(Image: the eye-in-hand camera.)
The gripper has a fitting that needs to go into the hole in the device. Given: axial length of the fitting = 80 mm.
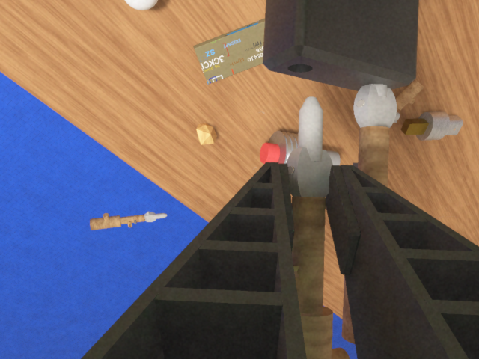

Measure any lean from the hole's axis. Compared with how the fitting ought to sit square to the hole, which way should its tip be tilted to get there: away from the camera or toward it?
Toward it

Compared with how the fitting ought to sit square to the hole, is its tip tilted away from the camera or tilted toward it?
Away from the camera

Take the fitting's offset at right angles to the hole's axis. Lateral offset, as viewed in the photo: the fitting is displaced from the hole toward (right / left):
Right

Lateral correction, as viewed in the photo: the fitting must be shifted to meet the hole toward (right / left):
Left
